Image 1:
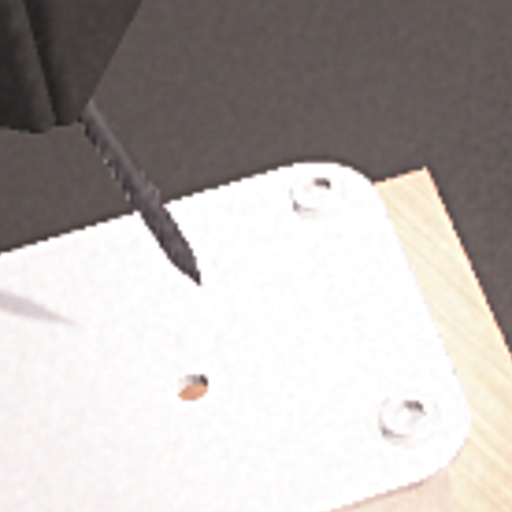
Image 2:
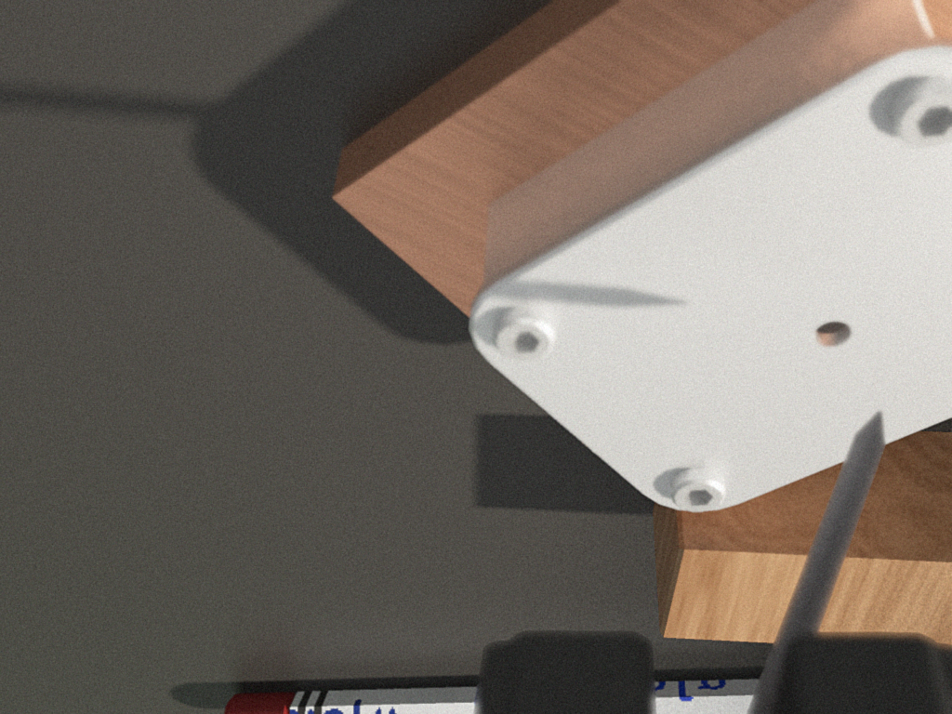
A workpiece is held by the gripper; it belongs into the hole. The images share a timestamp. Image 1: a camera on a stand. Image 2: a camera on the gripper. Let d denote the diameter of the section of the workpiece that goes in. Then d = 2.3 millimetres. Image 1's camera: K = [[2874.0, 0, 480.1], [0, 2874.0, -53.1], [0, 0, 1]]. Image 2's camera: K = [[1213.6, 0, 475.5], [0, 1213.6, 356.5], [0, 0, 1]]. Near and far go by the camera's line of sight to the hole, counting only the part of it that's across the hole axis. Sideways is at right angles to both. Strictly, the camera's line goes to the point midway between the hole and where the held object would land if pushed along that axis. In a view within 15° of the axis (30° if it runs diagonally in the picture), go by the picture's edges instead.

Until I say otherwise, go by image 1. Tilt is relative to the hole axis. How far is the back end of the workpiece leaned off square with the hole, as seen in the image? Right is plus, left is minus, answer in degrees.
-17°
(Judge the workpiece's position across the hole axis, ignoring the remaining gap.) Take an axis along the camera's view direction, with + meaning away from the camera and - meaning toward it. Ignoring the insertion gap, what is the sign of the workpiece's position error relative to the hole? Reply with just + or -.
+
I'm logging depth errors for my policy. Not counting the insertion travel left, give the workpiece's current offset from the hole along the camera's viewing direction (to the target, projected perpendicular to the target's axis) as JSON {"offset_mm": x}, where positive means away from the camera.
{"offset_mm": 1.4}
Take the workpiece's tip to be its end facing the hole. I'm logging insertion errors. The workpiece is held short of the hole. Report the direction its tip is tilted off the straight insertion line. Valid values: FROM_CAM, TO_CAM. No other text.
TO_CAM
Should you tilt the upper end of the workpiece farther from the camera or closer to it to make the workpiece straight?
closer
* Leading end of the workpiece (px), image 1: (201, 286)
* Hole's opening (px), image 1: (192, 387)
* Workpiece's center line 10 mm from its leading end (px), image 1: (145, 199)
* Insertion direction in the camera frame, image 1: [0.08, 0.72, 0.69]
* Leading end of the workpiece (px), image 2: (880, 412)
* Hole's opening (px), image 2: (832, 334)
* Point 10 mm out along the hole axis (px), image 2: (851, 423)
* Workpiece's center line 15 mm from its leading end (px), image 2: (829, 547)
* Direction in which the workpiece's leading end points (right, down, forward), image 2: [0.45, -0.60, 0.66]
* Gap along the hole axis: 11.1 mm
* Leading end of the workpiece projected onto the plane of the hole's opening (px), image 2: (856, 312)
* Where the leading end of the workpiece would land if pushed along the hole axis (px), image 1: (220, 367)
